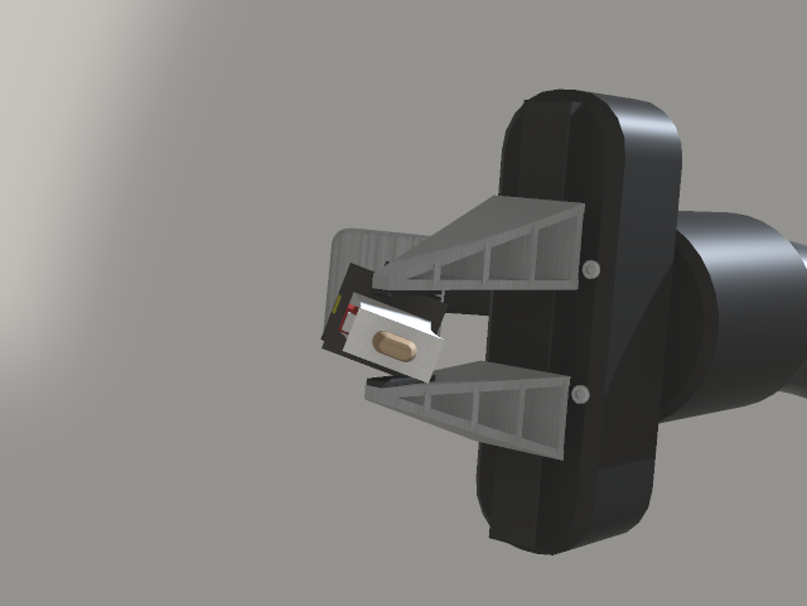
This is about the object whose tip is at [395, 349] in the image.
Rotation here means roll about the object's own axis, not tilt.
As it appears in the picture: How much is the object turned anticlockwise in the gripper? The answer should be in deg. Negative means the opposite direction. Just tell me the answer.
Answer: -17
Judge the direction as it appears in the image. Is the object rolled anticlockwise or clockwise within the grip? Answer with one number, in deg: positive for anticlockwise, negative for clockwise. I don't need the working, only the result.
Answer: -17
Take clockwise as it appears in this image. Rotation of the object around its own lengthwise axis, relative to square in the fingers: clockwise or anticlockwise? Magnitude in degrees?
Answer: Clockwise, 17 deg
